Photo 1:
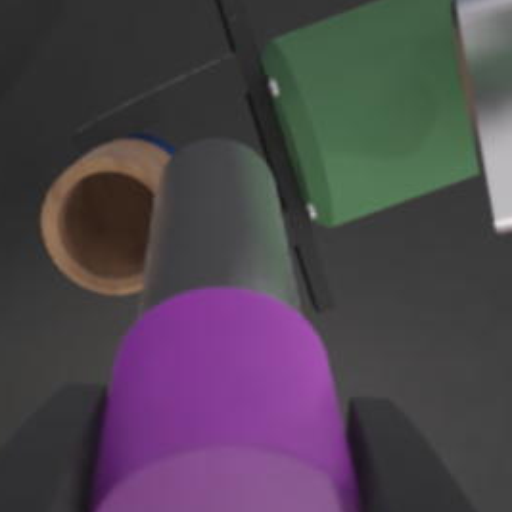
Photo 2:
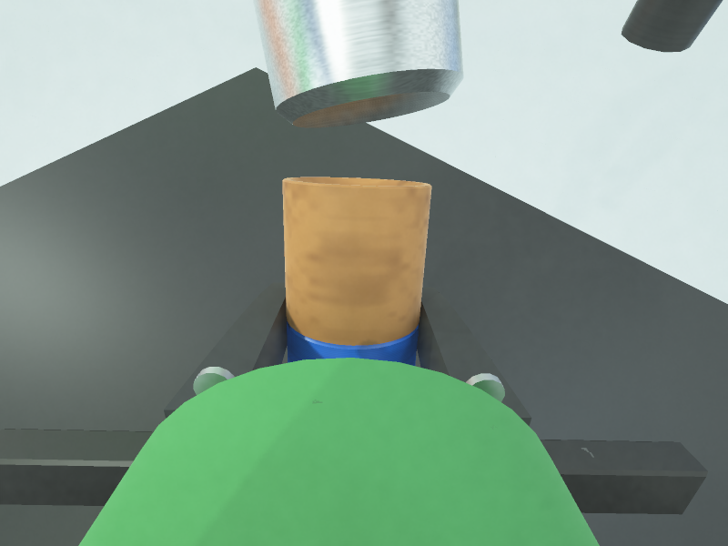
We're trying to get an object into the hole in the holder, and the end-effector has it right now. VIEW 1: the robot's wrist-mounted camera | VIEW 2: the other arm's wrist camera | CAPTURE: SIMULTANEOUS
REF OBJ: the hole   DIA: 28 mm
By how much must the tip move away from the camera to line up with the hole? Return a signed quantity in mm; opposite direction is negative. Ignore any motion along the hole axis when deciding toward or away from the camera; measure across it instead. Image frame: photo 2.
+29
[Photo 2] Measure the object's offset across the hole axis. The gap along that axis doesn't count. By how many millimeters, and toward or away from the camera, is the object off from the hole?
29 mm toward the camera.
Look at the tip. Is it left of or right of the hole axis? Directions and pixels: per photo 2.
Right
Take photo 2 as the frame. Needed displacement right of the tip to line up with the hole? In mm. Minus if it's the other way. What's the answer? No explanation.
-2
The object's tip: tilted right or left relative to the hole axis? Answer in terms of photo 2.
Right
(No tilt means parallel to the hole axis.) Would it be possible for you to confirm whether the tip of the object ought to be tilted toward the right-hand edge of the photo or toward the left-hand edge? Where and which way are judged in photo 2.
It ought to be tilted toward the left-hand edge.
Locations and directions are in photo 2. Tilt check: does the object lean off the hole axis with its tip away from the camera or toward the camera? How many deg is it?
1° toward
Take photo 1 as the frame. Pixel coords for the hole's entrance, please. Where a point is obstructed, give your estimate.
(110, 228)
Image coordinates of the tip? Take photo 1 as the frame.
(216, 194)
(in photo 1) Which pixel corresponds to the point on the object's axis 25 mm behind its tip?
(217, 242)
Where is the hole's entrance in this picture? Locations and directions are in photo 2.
(357, 181)
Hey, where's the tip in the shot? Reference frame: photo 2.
(370, 112)
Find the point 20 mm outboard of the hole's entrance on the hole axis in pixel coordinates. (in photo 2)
(360, 88)
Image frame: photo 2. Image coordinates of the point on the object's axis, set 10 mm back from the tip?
(359, 37)
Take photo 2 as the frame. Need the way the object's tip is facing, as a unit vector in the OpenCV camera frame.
[0.15, 0.95, 0.28]
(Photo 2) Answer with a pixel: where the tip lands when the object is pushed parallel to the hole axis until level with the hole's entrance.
(367, 190)
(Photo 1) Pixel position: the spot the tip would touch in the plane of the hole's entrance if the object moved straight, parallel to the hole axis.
(218, 185)
